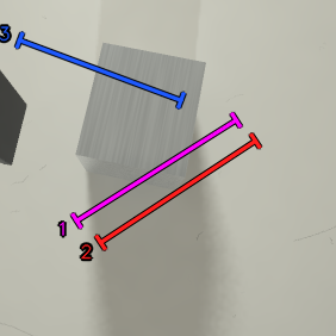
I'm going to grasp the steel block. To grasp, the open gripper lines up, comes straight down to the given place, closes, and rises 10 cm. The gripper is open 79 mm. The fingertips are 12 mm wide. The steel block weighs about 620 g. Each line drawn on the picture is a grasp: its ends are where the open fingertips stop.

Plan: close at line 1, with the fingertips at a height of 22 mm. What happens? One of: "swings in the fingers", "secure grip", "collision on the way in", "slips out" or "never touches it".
slips out
